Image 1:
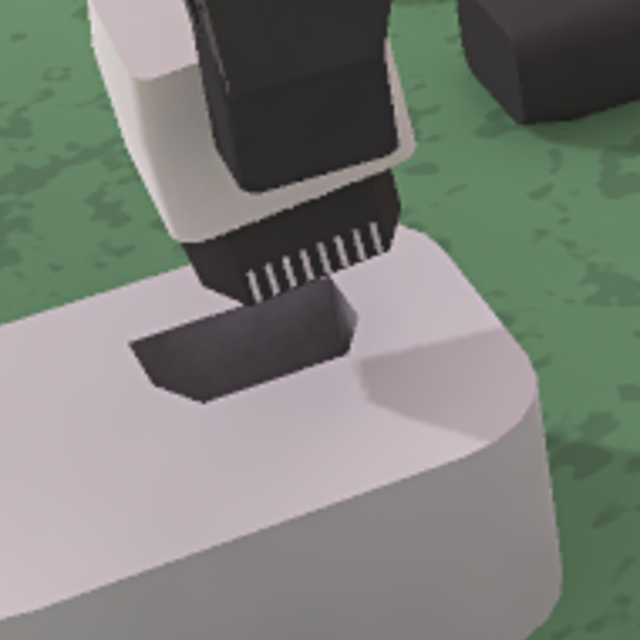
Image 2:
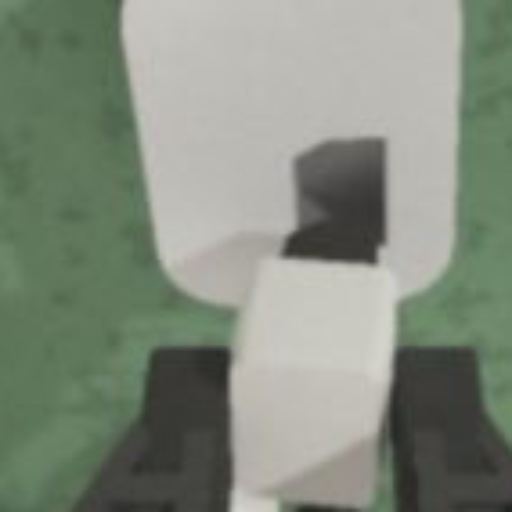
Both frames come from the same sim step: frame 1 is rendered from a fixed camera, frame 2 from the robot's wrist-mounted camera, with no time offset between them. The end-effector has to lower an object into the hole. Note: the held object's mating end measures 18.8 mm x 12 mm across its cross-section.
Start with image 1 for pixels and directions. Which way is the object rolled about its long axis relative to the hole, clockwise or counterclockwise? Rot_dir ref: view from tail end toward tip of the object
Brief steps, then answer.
Across its tip, its midline runs from [198, 280] to [397, 201]
Matched to the hole, that would run from [200, 283] to [395, 198]
So it's rolled about 2° clockwise
=> clockwise
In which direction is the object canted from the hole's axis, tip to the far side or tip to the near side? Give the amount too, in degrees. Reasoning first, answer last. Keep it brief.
Tip at [299, 240]
10 mm back along its center line: [273, 156]
If it were straight, that would be at [282, 144]
The difference has a component of 8.3 px to the near side
At about 5.94 px/mm, that's 8.3 / 5.94 = 1.4 mm
Its tail end leans asin(1.4 / 10) = 8° that way, so its tip points to the far side
=> far side, 8 degrees
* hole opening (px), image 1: [252, 343]
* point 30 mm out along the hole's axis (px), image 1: [197, 55]
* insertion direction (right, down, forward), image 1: [0.06, 0.85, 0.53]
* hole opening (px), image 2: [340, 195]
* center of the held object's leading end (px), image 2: [332, 277]
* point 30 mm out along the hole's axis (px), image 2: [345, 367]
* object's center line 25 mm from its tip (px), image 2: [308, 415]
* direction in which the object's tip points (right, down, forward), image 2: [0.12, -0.48, 0.87]
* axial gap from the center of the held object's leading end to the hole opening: 10.0 mm
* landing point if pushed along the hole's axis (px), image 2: [331, 226]
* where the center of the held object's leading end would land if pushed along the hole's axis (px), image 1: [315, 332]
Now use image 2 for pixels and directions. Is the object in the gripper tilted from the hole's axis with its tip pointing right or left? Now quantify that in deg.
right, 7 degrees
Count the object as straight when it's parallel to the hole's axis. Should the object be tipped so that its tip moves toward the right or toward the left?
Its tip should move toward the left.
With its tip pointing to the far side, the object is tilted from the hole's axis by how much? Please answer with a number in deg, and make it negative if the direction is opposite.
7
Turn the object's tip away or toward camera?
toward
